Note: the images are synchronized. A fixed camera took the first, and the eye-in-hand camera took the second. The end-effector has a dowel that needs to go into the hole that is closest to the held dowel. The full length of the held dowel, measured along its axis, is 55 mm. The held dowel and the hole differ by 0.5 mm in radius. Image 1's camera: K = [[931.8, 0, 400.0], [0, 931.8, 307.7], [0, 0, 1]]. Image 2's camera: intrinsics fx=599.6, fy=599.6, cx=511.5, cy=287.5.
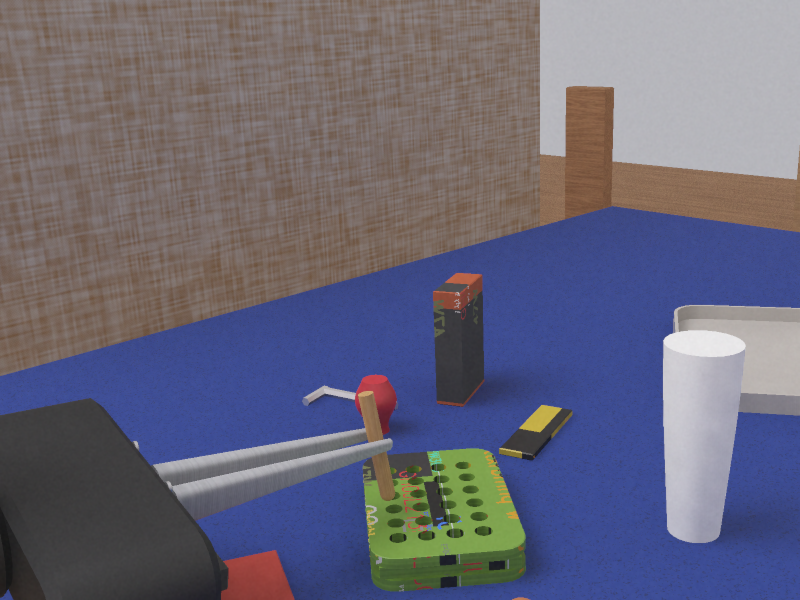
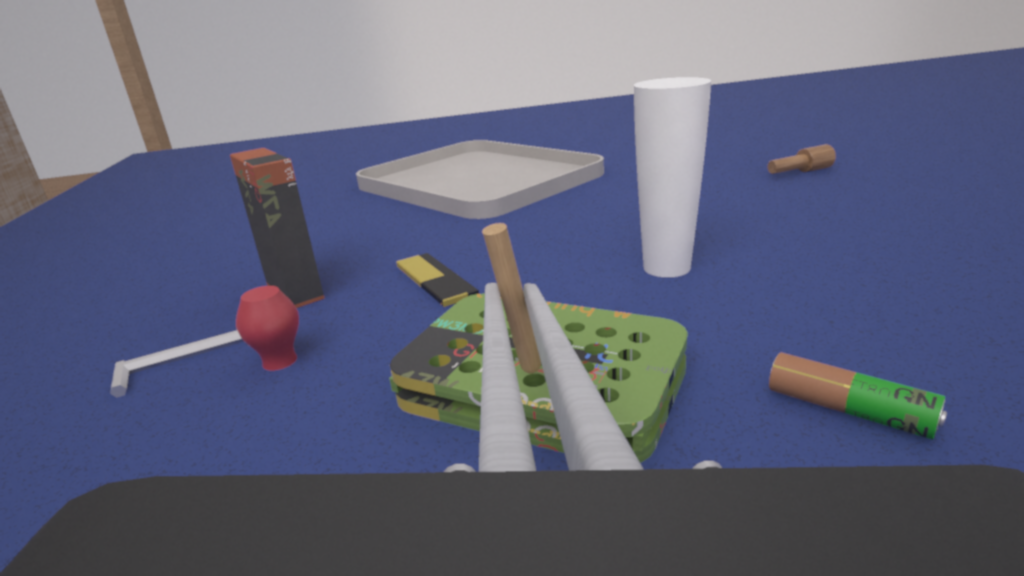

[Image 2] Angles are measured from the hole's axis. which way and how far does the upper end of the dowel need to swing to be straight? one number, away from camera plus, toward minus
+5°
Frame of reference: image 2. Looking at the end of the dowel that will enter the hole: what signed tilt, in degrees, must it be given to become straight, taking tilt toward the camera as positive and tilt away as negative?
5°
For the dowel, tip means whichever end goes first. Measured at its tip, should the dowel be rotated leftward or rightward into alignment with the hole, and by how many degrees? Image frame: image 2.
Leftward, 8°
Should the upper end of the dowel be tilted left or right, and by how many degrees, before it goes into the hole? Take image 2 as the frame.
Right, 8 degrees
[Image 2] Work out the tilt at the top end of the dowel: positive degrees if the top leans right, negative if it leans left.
-8°
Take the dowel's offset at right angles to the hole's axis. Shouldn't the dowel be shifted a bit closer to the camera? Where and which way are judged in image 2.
No
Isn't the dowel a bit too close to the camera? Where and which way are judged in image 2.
Yes
